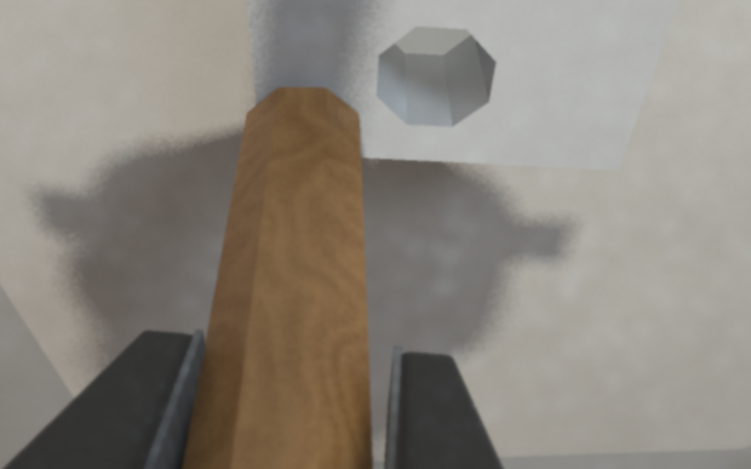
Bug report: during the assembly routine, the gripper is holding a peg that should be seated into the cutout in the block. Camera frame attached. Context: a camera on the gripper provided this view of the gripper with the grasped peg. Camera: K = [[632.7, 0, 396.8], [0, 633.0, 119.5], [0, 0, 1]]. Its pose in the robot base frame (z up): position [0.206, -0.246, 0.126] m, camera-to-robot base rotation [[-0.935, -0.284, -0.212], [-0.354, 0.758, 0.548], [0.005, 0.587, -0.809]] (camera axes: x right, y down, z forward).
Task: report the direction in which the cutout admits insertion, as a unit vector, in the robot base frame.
[0.00, 0.00, -1.00]
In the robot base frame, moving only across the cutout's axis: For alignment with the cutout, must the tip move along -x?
yes
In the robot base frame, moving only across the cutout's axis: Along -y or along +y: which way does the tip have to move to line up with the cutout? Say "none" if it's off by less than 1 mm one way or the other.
-y
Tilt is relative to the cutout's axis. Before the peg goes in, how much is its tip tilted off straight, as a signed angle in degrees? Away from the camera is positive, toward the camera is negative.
-3°
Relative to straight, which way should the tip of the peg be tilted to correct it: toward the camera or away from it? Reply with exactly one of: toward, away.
away
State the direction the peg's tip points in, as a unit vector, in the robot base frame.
[0.08, -0.03, -1.00]
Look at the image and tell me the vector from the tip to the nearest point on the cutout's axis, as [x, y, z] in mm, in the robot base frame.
[-17.8, -17.4, 0.0]
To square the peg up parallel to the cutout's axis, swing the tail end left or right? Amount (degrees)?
left, 4°
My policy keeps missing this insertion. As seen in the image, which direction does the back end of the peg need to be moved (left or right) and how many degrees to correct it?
Left, 4 degrees
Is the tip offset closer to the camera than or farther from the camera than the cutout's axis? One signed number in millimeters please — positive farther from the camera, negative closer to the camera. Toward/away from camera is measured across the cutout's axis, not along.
12
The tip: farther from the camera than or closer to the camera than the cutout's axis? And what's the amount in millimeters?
farther, 12 mm
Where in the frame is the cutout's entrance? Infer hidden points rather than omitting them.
(435, 79)
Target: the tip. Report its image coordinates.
(303, 131)
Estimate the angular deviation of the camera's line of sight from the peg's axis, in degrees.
40°
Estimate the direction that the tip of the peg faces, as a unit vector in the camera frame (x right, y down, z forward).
[-0.07, -0.63, 0.77]
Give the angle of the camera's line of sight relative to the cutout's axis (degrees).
33°
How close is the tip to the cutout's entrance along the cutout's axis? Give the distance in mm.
1 mm
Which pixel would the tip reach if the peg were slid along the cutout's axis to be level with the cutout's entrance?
(304, 127)
